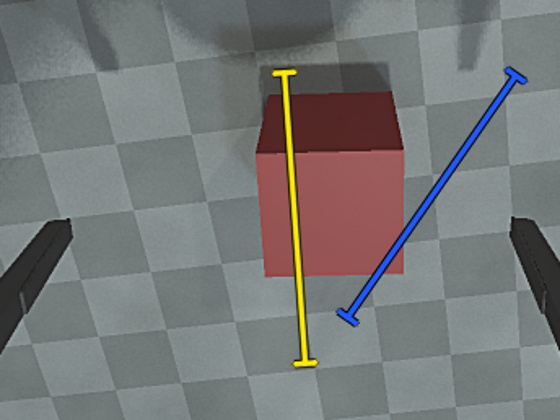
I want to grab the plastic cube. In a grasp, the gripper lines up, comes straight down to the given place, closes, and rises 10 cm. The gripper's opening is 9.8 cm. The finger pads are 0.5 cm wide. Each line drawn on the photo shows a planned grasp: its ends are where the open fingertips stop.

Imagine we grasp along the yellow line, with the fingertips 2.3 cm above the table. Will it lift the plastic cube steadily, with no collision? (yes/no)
yes
